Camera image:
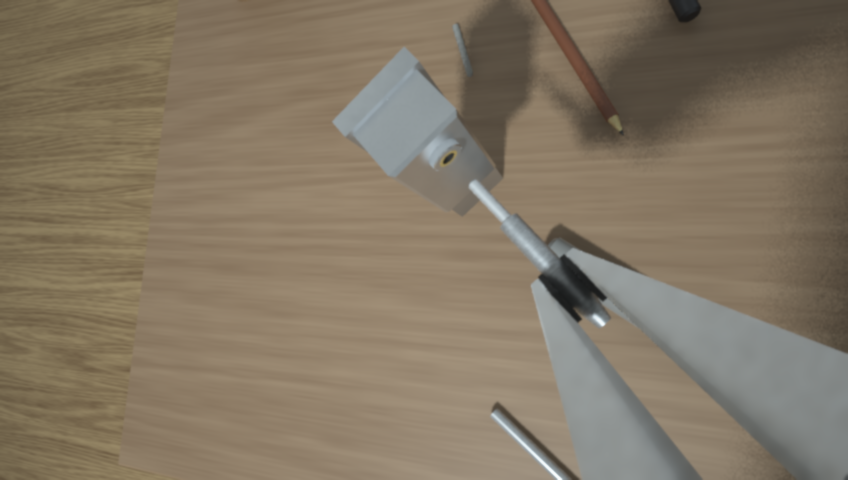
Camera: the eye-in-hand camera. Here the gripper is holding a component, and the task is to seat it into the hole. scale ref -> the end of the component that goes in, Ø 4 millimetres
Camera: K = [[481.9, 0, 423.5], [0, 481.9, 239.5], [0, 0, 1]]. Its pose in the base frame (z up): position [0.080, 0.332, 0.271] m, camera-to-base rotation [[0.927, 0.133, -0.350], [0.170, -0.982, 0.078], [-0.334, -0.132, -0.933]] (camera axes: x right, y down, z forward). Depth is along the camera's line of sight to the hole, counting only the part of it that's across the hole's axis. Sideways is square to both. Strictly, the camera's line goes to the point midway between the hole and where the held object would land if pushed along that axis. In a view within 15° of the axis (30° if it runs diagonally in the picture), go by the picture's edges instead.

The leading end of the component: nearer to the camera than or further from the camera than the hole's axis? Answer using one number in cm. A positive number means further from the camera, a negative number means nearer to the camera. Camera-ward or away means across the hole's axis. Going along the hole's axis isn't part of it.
0.8

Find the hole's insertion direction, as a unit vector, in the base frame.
[-0.77, 0.63, 0.00]

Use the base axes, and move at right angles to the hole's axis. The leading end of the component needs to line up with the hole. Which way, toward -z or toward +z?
+z

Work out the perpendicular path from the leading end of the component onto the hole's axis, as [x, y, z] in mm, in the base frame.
[-0.1, -0.1, 7.8]

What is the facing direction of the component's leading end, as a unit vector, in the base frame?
[-0.78, 0.63, -0.01]

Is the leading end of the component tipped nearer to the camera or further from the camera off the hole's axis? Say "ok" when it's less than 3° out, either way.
ok

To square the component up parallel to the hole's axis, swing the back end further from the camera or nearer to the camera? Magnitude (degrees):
further, 1°
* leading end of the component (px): (472, 182)
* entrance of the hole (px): (448, 158)
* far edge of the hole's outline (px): (450, 160)
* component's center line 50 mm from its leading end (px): (581, 297)
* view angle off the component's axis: 69°
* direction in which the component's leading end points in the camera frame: [-0.61, -0.72, 0.33]
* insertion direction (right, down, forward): [-0.61, -0.72, 0.32]

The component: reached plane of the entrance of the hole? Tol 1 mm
no
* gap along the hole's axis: 0.9 cm
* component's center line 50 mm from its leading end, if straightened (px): (580, 298)
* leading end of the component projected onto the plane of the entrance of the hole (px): (455, 164)
